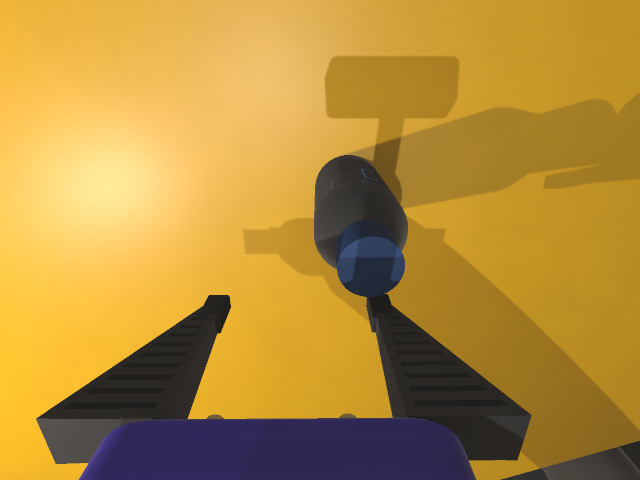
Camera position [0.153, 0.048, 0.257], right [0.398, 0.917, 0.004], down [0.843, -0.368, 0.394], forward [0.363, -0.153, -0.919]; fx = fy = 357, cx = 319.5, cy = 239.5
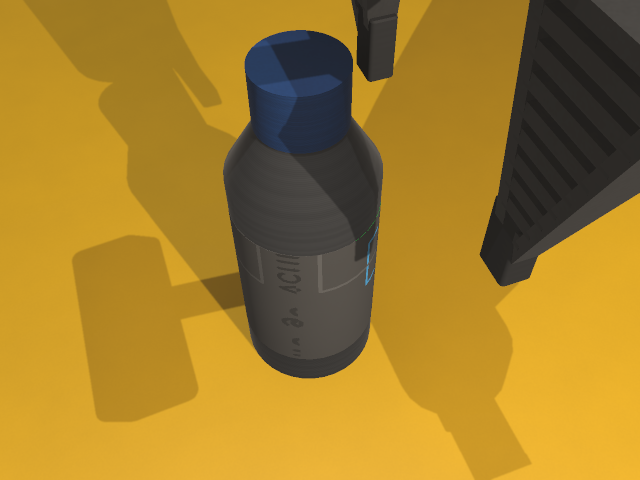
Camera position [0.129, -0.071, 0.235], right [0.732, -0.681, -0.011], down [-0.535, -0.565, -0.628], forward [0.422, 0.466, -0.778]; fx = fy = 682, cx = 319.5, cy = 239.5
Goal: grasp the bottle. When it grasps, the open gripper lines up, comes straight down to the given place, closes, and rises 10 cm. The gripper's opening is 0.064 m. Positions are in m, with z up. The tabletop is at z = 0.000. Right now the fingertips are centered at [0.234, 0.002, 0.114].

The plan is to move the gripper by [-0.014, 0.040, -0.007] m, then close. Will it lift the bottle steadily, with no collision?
Yes.

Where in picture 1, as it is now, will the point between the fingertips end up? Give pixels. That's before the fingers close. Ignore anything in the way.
[365, 238]
